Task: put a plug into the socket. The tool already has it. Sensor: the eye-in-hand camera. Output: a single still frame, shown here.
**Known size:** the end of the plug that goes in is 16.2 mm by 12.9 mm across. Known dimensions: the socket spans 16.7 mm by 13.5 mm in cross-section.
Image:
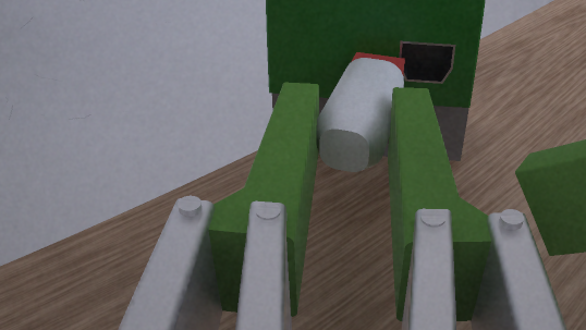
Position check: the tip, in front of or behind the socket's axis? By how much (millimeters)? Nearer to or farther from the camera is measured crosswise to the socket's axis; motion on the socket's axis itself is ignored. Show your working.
Tip at (379, 72), socket at (426, 62)
Gap along the axis ≈ 1.5 mm
Pushed straight in, it lands at (379, 70)
Its miss has a component of 8.5 px away from the viewer
Scale that way ≈ 2.63 px/mm
Offset = 8.5 / 2.63 = 3.2 mm
Answer: behind, 3.2 mm
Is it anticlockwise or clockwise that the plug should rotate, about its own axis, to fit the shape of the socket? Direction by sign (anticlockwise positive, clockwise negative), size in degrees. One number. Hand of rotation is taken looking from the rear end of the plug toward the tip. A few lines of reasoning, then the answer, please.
Across its tip, its midline runs from (356, 69) to (403, 75)
Matched to the socket, that would run from (356, 69) to (403, 75)
So it's rolled about 0°
Answer: 0
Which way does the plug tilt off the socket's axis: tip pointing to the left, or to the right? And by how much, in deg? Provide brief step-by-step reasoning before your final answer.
Tip at (379, 72)
30 mm back along its center line: (359, 117)
If it were straight, that would be at (374, 122)
The difference has a component of 15.0 px to the left
At about 3.47 px/mm, that's 15.0 / 3.47 = 4.3 mm
Its rear end leans asin(4.3 / 30) = 8° that way, so its tip points to the right
Answer: right, 8°
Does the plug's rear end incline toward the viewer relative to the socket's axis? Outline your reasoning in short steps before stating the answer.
Tip at (379, 72)
30 mm back along its center line: (359, 117)
If it were straight, that would be at (374, 122)
The difference has a component of 4.0 px toward the viewer
At about 2.88 px/mm, that's 4.0 / 2.88 = 1.4 mm
Its rear end leans asin(1.4 / 30) = 3° that way, so its tip points away from the viewer
Answer: yes
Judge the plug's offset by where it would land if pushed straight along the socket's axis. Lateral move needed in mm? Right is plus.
15.4 mm
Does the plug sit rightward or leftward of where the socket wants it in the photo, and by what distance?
Leftward, 15.4 mm
